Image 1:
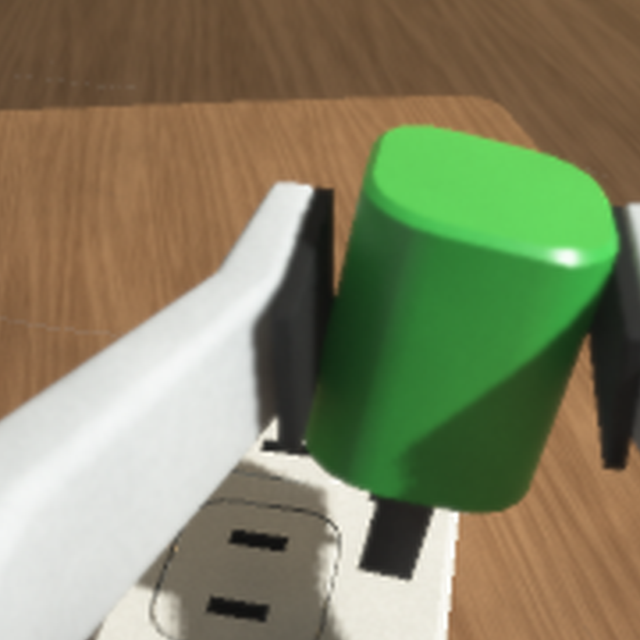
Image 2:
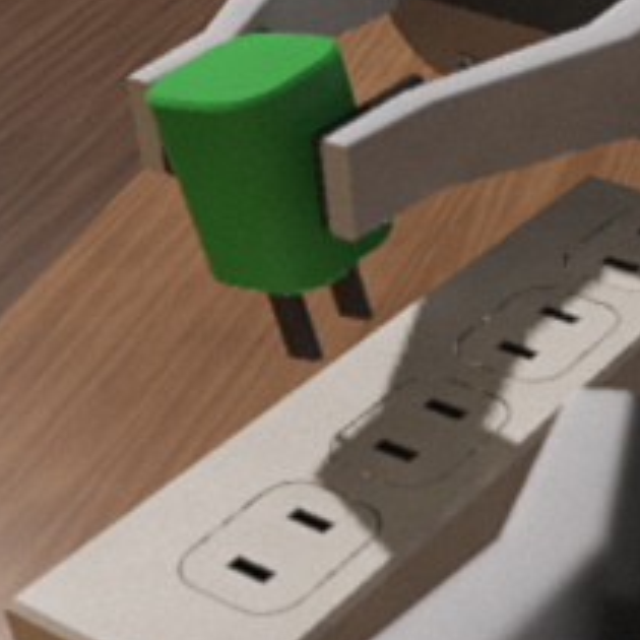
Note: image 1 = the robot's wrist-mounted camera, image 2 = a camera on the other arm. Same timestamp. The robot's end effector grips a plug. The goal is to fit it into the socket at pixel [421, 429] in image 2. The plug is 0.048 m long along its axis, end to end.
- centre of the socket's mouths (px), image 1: (248, 573)
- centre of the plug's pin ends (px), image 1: (388, 537)
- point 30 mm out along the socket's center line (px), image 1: (241, 391)
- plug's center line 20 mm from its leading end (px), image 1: (427, 408)
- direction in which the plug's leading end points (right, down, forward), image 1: [-0.25, 0.90, 0.36]
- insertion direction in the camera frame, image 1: [-0.09, 0.91, 0.41]
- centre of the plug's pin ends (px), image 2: (332, 338)
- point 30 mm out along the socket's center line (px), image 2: (402, 271)
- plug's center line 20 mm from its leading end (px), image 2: (296, 231)
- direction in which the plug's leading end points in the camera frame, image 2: [0.16, 0.84, 0.52]
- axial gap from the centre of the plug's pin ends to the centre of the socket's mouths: 11.1 mm
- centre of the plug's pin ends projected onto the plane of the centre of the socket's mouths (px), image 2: (340, 393)
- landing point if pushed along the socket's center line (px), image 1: (384, 598)
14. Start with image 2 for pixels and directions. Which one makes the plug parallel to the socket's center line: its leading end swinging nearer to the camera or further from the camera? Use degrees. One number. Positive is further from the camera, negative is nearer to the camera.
4
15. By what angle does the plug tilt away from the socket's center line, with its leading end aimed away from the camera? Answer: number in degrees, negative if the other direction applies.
-4
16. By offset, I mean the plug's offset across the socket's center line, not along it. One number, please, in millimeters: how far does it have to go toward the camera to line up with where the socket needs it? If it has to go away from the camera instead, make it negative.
+13.1 mm
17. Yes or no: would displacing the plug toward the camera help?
Yes
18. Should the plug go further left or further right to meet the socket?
right
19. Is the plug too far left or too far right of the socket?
left
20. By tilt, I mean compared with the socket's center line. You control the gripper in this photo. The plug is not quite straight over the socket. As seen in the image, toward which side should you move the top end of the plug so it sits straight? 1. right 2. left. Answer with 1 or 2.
1
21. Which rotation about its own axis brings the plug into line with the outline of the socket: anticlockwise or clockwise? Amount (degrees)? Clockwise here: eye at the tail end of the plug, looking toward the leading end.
2 degrees clockwise
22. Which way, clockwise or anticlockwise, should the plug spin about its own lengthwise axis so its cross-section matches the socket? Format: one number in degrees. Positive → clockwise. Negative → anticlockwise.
2
